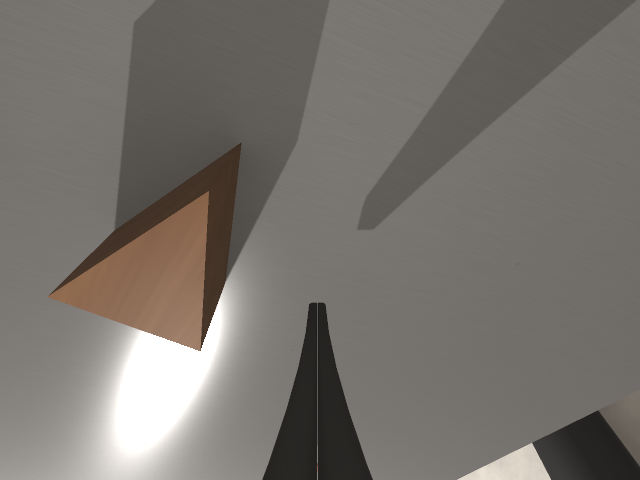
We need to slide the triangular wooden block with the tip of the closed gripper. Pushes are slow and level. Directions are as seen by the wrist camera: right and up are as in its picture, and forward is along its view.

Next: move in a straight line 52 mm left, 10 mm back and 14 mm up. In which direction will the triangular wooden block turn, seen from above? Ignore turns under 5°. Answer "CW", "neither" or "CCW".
CW

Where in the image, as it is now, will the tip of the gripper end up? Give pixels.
(177, 279)

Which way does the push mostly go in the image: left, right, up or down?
left

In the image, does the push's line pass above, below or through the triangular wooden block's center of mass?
Below it
